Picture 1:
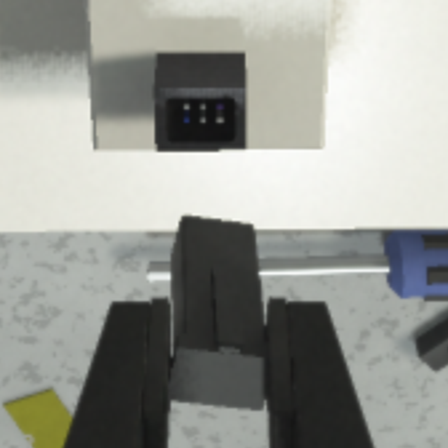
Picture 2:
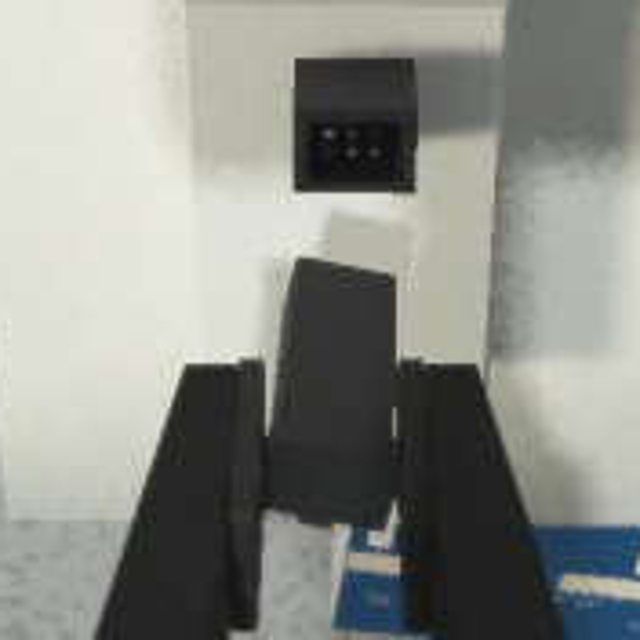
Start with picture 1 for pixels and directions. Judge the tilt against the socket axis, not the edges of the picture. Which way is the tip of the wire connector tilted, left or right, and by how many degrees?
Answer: Left, 2 degrees

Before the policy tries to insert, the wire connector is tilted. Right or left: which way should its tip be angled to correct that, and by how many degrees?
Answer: Right, 2 degrees

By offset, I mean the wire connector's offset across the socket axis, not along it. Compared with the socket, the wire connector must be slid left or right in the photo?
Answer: Left

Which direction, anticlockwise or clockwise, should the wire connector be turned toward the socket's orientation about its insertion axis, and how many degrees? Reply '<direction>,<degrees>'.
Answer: anticlockwise,12

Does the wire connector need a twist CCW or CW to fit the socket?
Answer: It needs a 12° twist CCW.

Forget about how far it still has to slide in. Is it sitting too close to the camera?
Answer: No

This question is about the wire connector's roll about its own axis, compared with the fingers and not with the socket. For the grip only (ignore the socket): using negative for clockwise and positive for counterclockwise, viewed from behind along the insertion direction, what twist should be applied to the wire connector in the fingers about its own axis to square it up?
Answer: 12°
